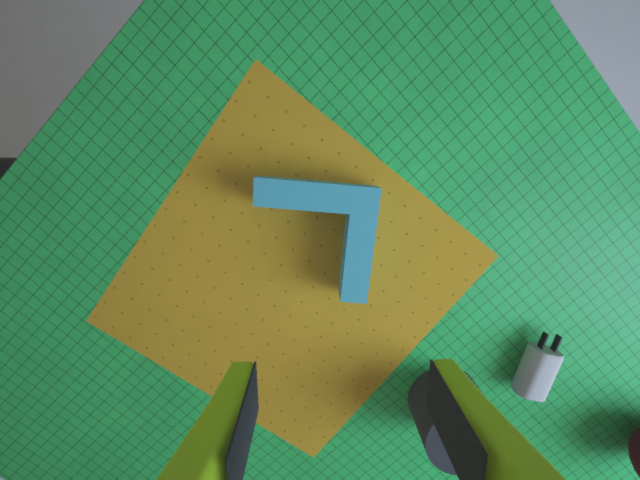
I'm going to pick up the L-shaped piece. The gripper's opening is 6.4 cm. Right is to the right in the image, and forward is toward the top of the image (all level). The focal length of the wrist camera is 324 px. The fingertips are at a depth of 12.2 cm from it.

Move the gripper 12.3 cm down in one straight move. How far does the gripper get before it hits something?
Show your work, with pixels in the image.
Path of the gripper's tip: (343, 384) to (329, 273)
Height above the table: 16.2 cm to 4.0 cm
Nothing is in the way.
Answer: All the way

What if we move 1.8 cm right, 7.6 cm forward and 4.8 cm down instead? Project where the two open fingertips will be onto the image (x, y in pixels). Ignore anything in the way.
(307, 173) and (444, 173)

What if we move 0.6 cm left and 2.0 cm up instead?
(228, 429) and (431, 426)

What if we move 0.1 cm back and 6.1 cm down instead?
(276, 313) and (390, 311)
